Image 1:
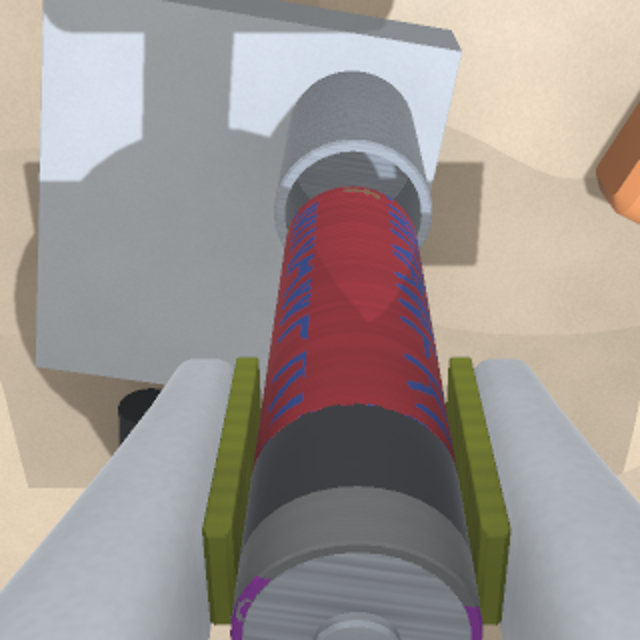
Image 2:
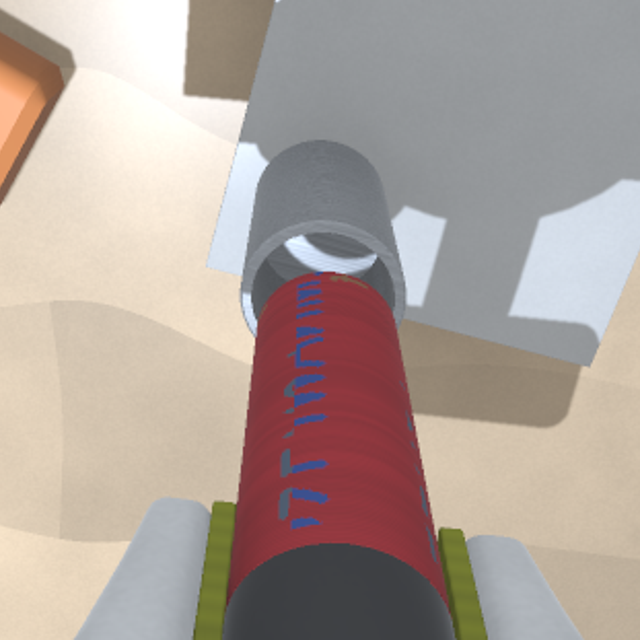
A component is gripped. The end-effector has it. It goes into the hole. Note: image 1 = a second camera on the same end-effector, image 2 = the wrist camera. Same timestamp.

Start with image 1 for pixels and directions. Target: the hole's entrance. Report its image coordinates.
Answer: (353, 216)
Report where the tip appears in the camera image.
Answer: (351, 246)
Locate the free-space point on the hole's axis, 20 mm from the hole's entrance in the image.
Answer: (354, 279)
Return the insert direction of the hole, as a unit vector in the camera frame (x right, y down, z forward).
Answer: [0.00, -0.43, 0.90]
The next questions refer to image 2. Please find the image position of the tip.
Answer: (326, 333)
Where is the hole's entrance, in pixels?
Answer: (322, 298)
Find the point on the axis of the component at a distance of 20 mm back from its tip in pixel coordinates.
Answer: (329, 423)
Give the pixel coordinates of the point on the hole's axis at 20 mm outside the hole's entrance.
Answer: (325, 374)
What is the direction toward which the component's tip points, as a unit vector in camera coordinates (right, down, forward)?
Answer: [0.08, -0.30, 0.95]
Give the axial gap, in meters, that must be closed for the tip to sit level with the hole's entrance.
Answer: 0.010 m
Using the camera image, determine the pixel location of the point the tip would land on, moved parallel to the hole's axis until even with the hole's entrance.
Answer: (324, 298)
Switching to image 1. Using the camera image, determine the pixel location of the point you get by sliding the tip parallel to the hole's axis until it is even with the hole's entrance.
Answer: (351, 216)
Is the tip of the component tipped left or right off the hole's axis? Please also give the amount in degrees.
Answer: 0°
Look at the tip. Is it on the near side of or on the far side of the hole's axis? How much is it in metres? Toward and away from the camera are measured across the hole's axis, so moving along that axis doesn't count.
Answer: 0.000 m
